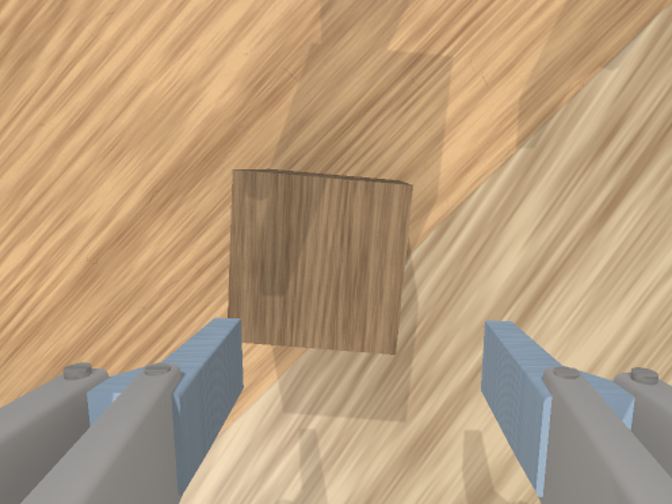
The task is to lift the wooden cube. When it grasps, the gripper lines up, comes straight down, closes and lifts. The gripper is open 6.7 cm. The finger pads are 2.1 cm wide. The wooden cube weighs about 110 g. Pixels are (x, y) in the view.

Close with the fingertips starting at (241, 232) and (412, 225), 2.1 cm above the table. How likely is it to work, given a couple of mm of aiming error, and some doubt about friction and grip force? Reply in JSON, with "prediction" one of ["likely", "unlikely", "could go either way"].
{"prediction": "likely"}
